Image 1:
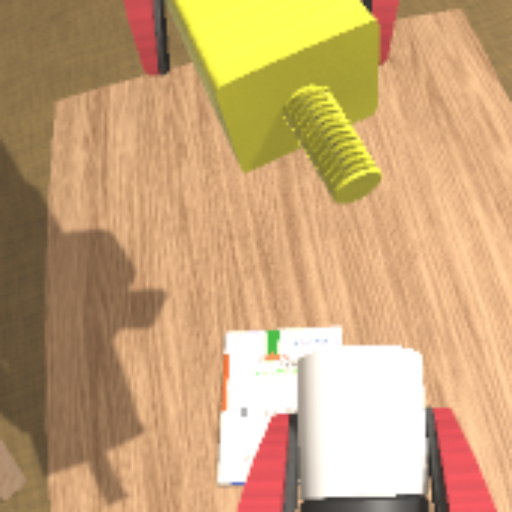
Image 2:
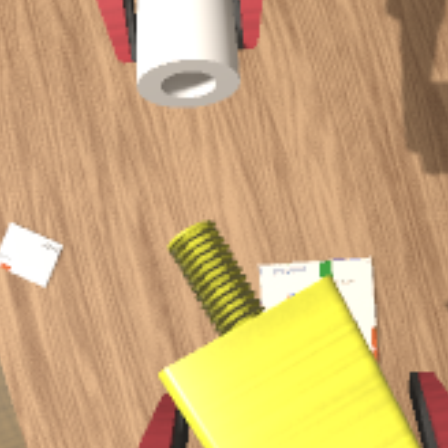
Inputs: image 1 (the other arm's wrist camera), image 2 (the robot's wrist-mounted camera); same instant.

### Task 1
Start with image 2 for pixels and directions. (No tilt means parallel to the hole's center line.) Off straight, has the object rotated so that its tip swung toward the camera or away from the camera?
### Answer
Away from the camera

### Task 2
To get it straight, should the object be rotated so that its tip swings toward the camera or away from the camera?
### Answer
Toward the camera

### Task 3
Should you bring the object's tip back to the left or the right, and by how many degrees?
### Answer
The right, 25.1°

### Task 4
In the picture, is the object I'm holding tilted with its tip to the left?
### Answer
Yes

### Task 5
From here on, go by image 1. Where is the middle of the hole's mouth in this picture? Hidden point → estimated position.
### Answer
[359, 361]

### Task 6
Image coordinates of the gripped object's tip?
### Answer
[358, 188]

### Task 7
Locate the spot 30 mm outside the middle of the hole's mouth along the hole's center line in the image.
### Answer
[351, 190]

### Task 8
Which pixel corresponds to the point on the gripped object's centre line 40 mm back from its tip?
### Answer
[262, 32]

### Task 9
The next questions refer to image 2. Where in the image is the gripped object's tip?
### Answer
[190, 234]

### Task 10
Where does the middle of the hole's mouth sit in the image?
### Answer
[188, 85]

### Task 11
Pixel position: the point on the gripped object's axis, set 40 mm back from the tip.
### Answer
[305, 431]

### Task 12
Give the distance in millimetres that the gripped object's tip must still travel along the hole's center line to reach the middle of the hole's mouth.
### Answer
30.3 mm

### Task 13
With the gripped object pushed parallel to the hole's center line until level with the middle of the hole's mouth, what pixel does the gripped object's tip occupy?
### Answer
[182, 85]

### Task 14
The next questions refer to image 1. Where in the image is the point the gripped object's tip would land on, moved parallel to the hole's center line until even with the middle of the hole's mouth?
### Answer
[366, 360]

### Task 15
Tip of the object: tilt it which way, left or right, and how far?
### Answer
25.3° to the left
